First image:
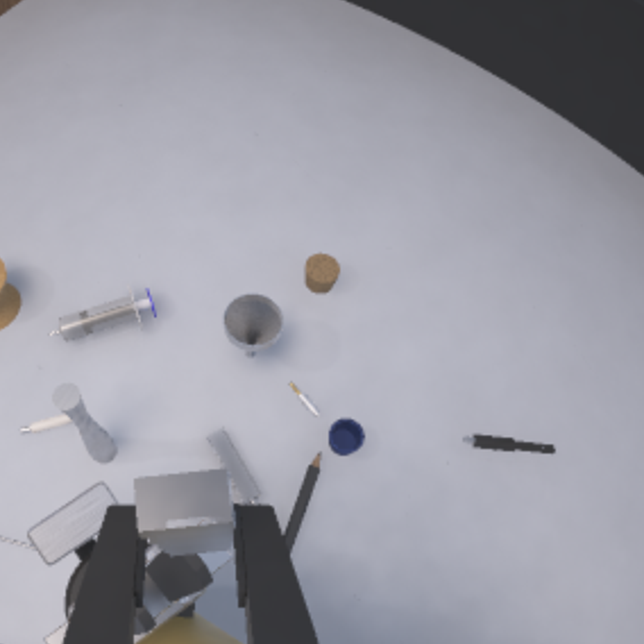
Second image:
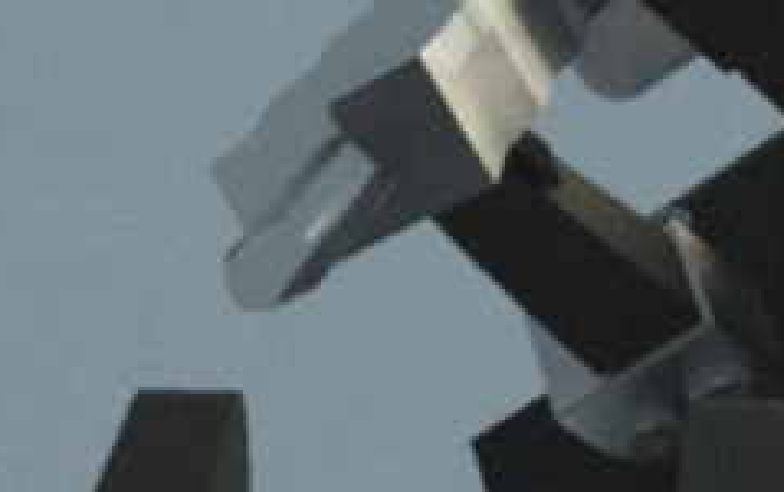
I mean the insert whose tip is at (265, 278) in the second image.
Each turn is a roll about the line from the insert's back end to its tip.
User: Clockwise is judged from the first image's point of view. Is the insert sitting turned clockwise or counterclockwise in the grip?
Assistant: counterclockwise
